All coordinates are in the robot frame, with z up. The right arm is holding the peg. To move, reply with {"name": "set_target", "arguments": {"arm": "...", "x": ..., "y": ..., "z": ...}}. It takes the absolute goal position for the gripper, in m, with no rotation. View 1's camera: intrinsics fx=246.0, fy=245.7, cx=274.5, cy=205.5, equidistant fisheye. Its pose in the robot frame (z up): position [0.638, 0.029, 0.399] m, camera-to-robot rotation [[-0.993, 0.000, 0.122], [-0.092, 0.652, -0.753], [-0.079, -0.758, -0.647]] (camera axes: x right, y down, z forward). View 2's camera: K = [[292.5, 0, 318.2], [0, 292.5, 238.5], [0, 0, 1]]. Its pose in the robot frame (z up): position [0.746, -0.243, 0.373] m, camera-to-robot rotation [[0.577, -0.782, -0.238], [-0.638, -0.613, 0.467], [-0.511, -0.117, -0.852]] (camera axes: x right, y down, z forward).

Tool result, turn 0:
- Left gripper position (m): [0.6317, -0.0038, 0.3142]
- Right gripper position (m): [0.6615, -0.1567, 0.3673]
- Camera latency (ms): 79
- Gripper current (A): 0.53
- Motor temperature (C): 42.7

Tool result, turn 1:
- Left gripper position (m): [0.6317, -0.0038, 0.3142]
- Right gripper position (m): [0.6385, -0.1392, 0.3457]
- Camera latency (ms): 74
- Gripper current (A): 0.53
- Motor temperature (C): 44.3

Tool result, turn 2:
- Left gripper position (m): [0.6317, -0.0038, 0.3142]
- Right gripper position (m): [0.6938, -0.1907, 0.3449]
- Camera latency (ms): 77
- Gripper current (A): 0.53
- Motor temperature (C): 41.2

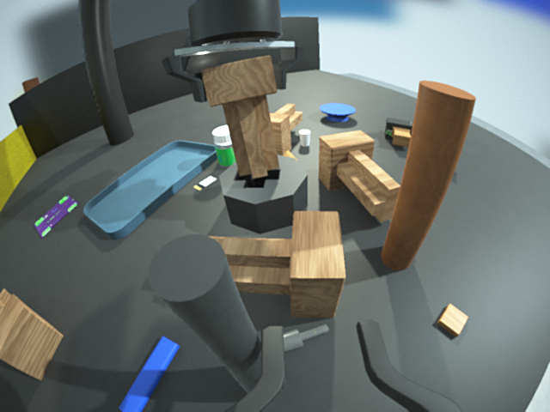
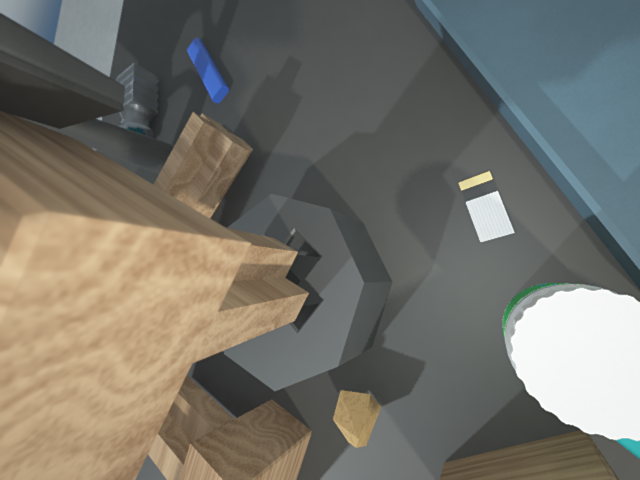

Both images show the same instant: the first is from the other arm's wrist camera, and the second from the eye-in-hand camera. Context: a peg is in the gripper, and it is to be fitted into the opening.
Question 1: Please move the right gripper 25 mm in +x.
{"name": "set_target", "arguments": {"arm": "right", "x": 0.7188, "y": -0.1907, "z": 0.3449}}

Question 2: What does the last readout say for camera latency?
77 ms
